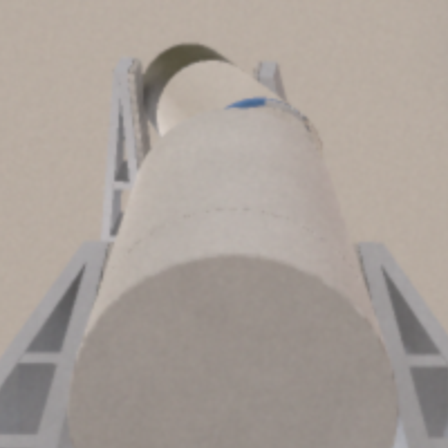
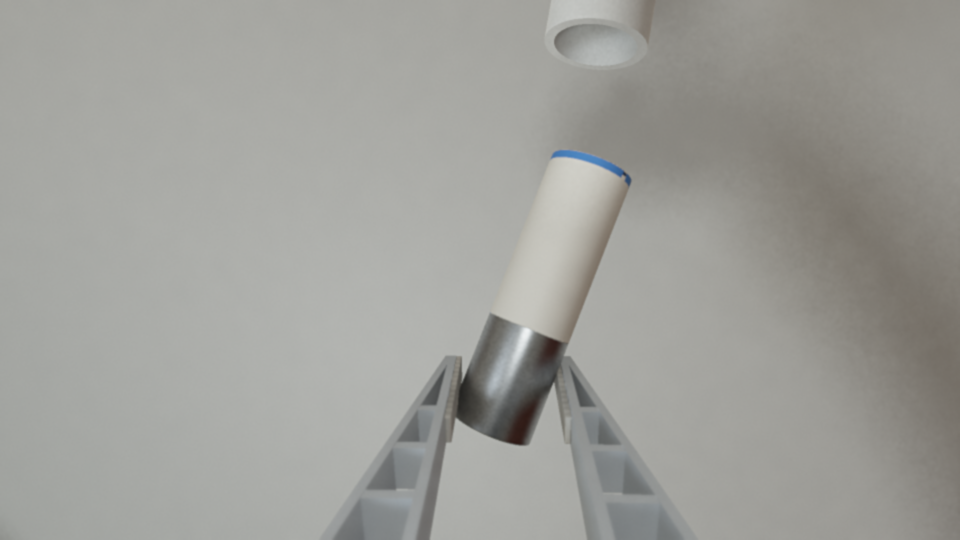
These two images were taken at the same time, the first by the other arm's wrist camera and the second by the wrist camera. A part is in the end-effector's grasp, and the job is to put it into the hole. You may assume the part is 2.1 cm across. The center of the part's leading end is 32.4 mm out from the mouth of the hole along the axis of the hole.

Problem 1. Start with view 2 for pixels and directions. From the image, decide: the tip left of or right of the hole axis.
Right

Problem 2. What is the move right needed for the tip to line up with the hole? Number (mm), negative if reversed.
-4.4

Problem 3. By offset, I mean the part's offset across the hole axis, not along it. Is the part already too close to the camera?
Yes

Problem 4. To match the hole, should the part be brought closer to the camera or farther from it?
Farther

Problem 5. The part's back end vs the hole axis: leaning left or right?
Left

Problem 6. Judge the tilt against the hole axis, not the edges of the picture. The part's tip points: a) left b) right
b
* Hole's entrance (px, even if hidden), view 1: (233, 207)
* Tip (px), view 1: (260, 165)
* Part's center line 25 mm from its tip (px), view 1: (229, 133)
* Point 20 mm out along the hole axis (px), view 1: (233, 171)
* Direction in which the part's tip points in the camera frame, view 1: [0.19, 0.15, -0.97]
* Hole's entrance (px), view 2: (594, 46)
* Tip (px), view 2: (591, 167)
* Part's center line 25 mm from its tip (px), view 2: (555, 258)
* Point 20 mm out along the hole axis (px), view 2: (582, 120)
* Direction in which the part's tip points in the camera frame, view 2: [0.37, -0.93, 0.05]
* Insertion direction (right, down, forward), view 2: [0.18, -0.98, 0.06]
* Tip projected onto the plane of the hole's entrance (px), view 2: (612, 44)
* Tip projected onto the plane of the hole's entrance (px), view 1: (265, 223)

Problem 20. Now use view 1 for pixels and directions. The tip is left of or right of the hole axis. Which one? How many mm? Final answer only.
4.1 mm right
